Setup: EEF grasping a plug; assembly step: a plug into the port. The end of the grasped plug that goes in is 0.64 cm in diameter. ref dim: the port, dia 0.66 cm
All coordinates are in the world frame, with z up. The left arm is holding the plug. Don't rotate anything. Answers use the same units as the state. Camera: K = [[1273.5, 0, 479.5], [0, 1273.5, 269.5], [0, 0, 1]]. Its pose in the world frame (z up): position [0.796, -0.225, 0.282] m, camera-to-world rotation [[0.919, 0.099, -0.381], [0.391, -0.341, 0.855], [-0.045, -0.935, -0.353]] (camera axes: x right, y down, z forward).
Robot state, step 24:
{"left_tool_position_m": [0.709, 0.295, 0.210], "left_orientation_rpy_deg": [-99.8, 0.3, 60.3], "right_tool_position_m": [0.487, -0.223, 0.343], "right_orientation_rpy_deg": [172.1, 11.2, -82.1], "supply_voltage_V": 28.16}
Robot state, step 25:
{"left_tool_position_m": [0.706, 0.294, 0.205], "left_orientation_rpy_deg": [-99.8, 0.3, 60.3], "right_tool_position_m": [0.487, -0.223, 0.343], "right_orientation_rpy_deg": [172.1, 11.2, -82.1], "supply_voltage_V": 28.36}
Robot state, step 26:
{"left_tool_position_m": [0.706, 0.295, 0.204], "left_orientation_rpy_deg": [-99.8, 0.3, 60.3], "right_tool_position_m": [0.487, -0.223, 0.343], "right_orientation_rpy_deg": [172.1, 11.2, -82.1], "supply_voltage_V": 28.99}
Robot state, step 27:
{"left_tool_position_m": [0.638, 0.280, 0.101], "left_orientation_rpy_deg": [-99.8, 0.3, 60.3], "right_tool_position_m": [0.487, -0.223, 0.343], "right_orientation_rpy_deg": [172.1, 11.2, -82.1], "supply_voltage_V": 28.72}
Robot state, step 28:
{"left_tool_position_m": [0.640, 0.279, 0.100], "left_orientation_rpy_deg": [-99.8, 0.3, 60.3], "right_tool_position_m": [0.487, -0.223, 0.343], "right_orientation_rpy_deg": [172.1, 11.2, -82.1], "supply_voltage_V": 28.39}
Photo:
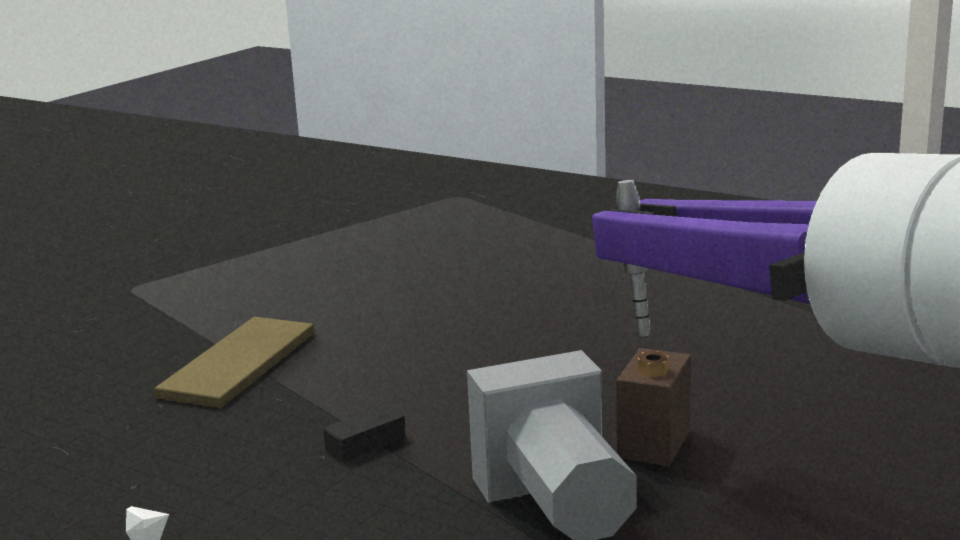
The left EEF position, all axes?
[0.640, 0.279, 0.100]

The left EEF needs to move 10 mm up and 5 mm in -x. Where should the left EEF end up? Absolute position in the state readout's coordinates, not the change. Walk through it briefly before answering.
Now at [0.640, 0.279, 0.100]
Move by [-0.005, 0.000, 0.010]
x: 0.640 - 0.005 = 0.635
y: 0.279 + 0.000 = 0.279
z: 0.100 + 0.010 = 0.110
=> [0.635, 0.279, 0.110]

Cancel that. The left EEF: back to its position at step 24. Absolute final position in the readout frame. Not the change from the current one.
[0.709, 0.295, 0.210]

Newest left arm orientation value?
[-99.8, 0.3, 60.3]

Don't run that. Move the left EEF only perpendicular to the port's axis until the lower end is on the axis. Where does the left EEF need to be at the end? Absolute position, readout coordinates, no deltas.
[0.645, 0.276, 0.100]
